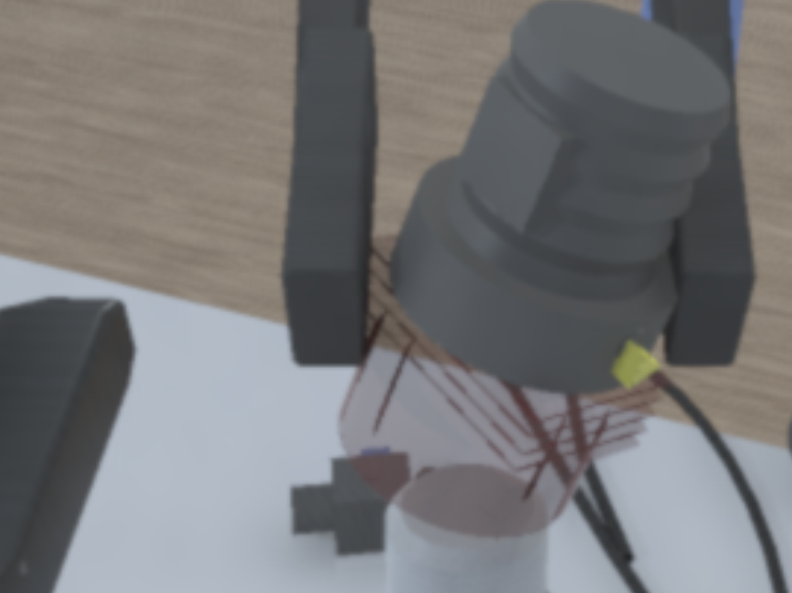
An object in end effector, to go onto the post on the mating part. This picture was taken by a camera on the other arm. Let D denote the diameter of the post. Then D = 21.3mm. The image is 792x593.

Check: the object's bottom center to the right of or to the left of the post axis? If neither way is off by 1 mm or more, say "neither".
left
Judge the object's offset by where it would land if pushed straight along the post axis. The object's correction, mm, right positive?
1 mm
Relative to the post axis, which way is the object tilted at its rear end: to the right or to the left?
right
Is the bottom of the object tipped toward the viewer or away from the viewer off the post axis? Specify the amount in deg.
2° away
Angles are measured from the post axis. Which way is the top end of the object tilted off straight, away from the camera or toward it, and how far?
Toward the camera, 2 degrees
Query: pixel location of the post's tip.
(467, 504)
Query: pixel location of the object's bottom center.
(457, 450)
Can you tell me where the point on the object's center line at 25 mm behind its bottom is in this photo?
(524, 296)
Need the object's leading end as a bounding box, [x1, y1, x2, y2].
[337, 370, 572, 539]
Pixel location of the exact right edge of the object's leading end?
(572, 479)
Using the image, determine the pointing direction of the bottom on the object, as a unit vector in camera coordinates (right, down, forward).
[-0.37, 0.82, 0.44]
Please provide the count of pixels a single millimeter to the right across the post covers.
7.8
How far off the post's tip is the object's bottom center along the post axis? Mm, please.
8 mm
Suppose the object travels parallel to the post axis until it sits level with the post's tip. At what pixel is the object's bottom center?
(457, 497)
